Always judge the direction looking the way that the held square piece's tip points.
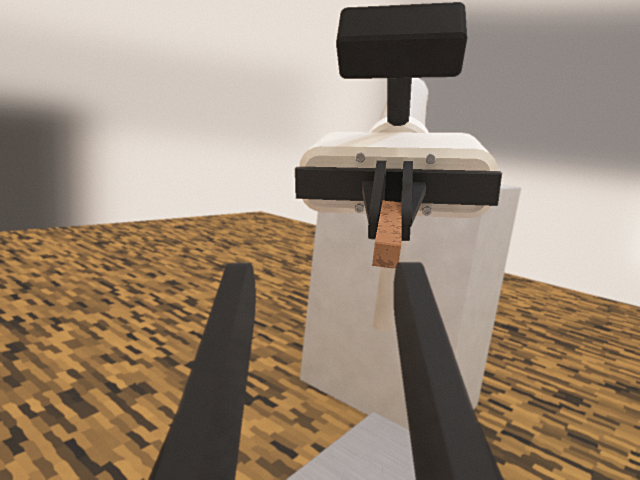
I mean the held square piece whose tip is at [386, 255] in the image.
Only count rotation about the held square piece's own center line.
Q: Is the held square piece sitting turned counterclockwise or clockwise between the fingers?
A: Counterclockwise
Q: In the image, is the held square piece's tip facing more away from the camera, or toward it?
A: Toward
